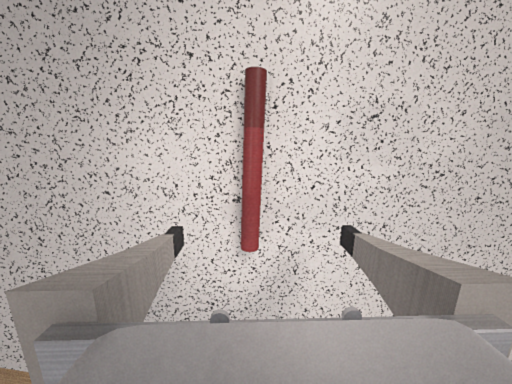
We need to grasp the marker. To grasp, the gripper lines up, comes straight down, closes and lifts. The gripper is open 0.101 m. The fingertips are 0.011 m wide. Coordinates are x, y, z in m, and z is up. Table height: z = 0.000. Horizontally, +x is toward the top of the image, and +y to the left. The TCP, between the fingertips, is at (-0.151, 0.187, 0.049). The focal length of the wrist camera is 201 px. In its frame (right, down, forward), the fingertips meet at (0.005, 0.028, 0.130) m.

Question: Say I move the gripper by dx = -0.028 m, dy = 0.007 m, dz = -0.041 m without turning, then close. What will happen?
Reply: It's held firmly, and lifts cleanly.

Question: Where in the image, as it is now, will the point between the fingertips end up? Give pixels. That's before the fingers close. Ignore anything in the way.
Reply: (252, 245)

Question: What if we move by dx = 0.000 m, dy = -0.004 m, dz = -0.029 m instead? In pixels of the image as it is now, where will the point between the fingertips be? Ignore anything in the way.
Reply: (265, 219)

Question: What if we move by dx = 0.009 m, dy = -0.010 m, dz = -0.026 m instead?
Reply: (274, 209)
